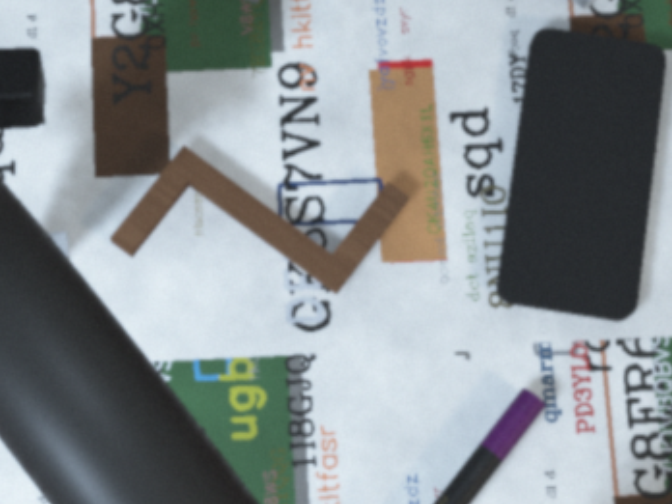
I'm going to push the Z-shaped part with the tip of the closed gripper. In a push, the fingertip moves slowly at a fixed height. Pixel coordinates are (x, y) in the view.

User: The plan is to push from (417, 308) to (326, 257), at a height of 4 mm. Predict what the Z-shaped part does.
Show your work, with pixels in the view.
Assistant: In the view, it goes mostly left.
The center of mass is at (259, 219).
The push's line passes through the center of mass.
Pushing left, through the center of mass, slides it with almost no turn.
Answer: It slides along with almost no turn.
